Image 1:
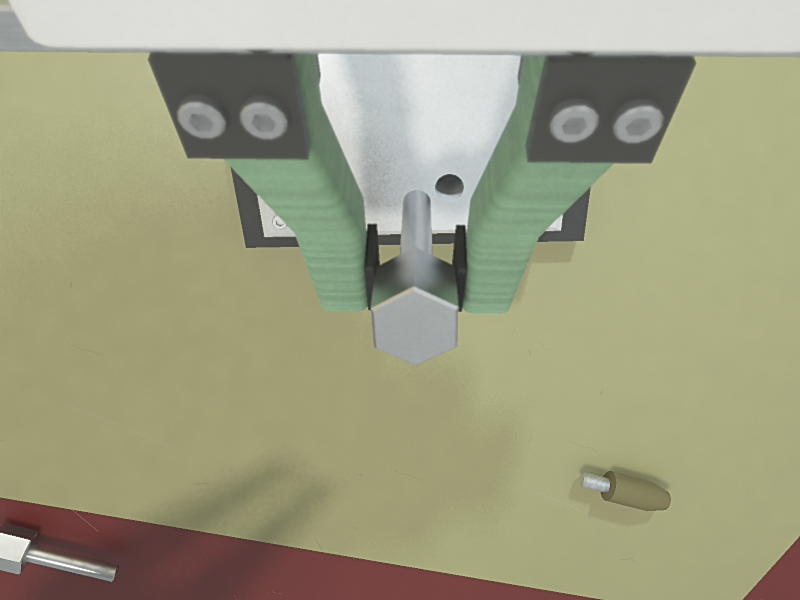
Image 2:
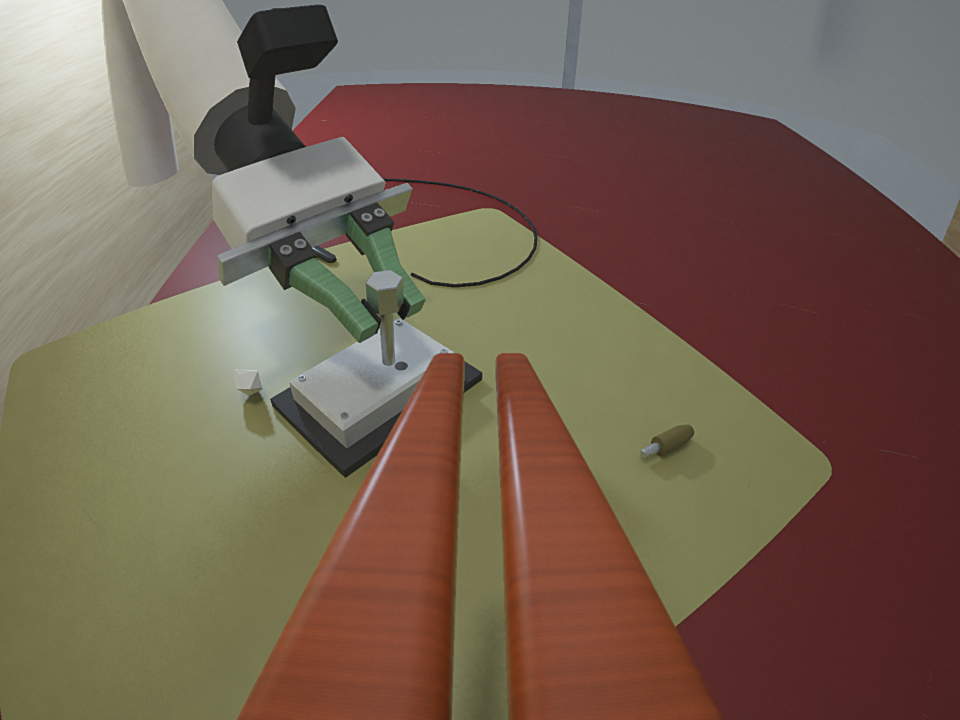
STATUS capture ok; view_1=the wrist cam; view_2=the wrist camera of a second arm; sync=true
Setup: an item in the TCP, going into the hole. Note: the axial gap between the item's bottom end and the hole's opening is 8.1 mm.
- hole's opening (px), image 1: [449, 187]
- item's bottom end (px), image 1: [416, 202]
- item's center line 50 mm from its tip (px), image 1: [415, 327]
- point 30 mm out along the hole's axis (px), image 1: [454, 242]
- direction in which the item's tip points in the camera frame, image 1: [0.03, -0.57, 0.82]
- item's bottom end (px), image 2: [388, 361]
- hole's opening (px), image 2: [401, 366]
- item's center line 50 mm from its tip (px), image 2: [384, 280]
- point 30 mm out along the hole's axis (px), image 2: [397, 320]
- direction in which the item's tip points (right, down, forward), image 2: [-0.07, 0.74, 0.67]
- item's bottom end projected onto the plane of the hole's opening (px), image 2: [389, 373]
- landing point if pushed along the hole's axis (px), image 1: [417, 189]
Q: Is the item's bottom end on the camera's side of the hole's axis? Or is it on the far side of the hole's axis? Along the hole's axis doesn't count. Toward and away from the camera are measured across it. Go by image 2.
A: camera's side
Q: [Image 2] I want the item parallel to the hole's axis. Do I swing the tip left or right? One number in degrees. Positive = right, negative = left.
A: 1
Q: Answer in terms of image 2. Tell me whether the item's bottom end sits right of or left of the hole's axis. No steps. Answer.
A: left
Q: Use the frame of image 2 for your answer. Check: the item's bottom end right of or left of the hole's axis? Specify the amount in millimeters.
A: left, 6 mm
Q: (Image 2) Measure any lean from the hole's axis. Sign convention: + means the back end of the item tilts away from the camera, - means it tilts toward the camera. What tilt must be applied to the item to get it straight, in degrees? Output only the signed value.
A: +2
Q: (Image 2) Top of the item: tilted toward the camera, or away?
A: Toward
